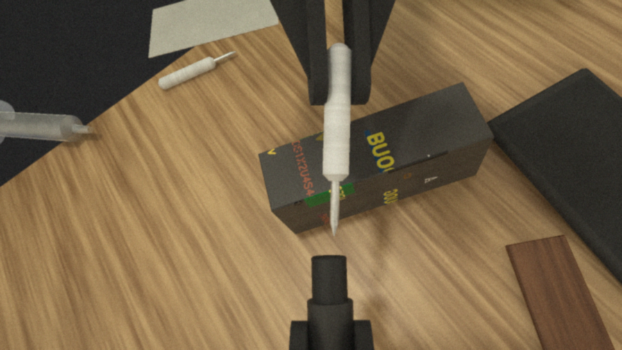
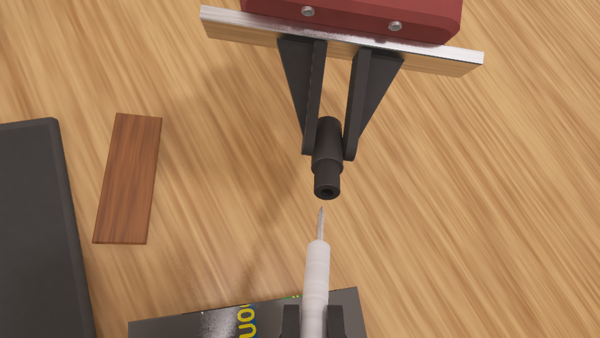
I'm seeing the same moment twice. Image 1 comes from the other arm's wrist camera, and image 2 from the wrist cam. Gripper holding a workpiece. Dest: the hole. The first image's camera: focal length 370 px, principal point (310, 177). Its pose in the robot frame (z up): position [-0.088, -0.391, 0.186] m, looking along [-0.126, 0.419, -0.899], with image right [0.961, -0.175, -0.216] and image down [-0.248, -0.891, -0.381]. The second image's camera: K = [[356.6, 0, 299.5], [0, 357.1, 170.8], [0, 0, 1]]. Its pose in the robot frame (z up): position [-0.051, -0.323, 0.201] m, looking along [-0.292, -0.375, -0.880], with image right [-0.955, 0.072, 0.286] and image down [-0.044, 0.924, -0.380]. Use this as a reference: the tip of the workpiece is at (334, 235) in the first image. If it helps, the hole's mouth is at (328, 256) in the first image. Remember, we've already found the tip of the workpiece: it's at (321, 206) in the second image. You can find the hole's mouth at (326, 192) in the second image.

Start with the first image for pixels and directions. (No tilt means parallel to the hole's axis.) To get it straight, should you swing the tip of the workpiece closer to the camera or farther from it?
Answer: closer
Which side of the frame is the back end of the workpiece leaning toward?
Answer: Right
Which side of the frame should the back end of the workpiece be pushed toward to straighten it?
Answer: Left
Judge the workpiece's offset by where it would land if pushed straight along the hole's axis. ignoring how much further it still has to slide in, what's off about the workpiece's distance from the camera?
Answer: it's too far
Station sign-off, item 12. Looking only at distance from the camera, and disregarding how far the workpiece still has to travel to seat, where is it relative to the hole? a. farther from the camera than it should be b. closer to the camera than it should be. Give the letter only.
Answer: a
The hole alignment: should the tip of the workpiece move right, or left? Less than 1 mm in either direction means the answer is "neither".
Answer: Left
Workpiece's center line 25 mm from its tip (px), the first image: (336, 152)
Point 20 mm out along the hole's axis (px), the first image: (326, 188)
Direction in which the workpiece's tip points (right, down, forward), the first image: [-0.03, 1.00, -0.04]
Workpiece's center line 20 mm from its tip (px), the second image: (318, 251)
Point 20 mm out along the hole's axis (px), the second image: (326, 237)
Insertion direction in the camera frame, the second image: [0.05, -0.75, 0.66]
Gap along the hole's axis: 5.9 mm
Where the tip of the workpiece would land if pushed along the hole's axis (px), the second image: (321, 194)
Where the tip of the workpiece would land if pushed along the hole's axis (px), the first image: (334, 255)
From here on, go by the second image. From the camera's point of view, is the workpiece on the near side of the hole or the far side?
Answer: The far side.
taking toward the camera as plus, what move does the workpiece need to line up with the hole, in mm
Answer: +1.0 mm
